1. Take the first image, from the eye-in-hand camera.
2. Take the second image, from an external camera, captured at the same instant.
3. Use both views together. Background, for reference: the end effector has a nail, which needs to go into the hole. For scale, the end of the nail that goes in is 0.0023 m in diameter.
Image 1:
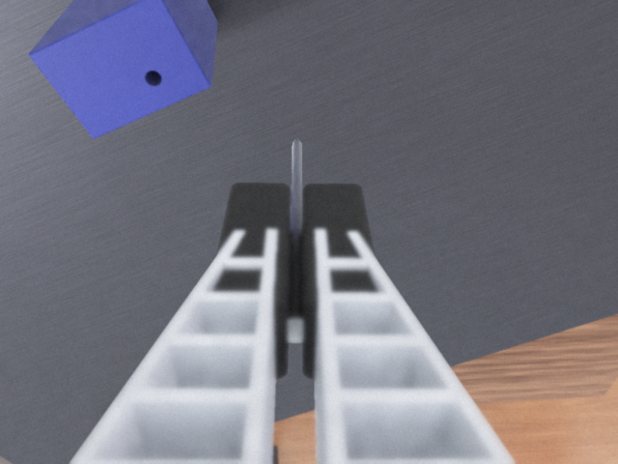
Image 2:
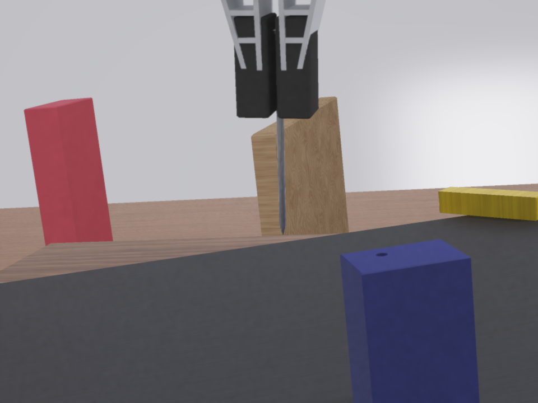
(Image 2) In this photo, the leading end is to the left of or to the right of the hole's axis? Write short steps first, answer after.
Leading end at (282,234), hole at (381,254)
Gap along the axis ≈ 3.9 mm
Pushed straight in, it lands at (284,246)
Its miss has a component of 96.3 px left
Scale that way ≈ 3.2 px/mm
Offset = 96.3 / 3.2 = 30.1 mm
Final answer: Left

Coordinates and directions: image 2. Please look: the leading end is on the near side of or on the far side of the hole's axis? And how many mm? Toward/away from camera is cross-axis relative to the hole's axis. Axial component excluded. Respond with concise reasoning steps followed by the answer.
Image 2: leading end at (282,234), hole at (381,254)
Image 1: leading end at (297,138), hole at (153,78)
Let g be the gap along the axis, d the offset away from image 2's camera, and s the offset to the right in image 2
s ≈ -30.1 mm
In image 2 it looks 8.8 mm out along the axis: 0.96 g + 0.27 d + 0.02 s = 8.8
In image 1 it looks 1.5 mm out along the axis: 0.41 g + 0.76 d + 0.51 s = 1.5
Solving: g = 4.2 mm, d = 19.9 mm
Final answer: 19.9 mm to the far side

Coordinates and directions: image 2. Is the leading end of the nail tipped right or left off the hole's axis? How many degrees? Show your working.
Leading end at (282,234)
30 mm back along its center line: (280,144)
If it were straight, that would be at (273,143)
The difference has a component of 7.6 px right
At about 3.16 px/mm, that's 7.6 / 3.16 = 2.4 mm
Its tail end leans asin(2.4 / 30) = 5° that way, so its leading end points left
Final answer: 5 degrees left

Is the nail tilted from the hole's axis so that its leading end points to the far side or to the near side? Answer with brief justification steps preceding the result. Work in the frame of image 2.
If it were straight, the nail would be seen about 76° from end-on
It's seen about 71° from end-on
Its tail end leans 76 - 71 = 5° to the near side, so its leading end points to the far side
Final answer: Far side
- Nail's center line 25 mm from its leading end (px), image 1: (296,189)
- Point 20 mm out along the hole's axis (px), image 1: (141,118)
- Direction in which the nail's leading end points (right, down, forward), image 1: [-0.01, -0.57, 0.82]
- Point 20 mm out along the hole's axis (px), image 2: (376,189)
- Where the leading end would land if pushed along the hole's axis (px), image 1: (295,130)
